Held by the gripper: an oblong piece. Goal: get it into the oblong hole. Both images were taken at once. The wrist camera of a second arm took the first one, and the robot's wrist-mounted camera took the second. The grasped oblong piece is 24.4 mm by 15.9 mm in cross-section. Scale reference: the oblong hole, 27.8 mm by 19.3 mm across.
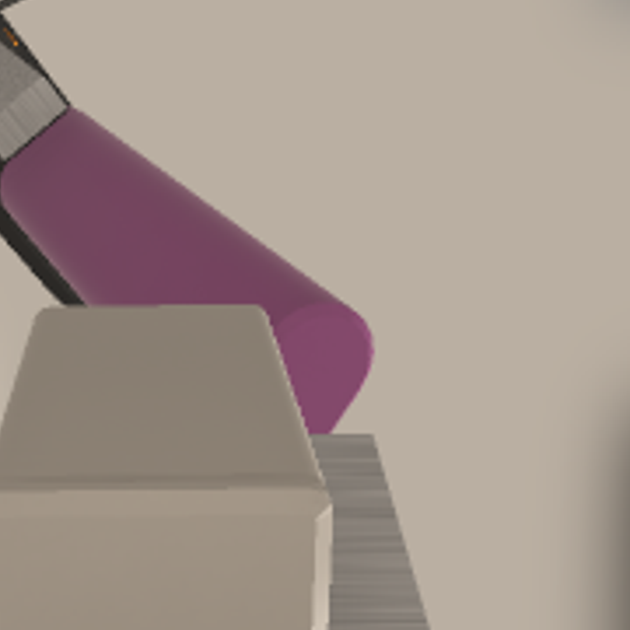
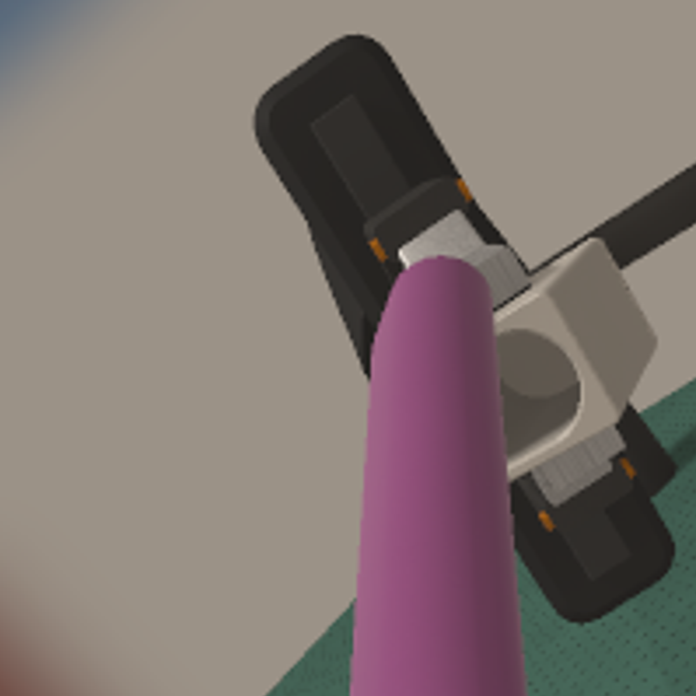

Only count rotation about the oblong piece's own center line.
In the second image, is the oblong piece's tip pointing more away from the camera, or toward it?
away
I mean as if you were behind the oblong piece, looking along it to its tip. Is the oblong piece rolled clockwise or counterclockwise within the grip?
clockwise
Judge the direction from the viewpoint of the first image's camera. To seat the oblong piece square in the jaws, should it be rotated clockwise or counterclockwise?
clockwise
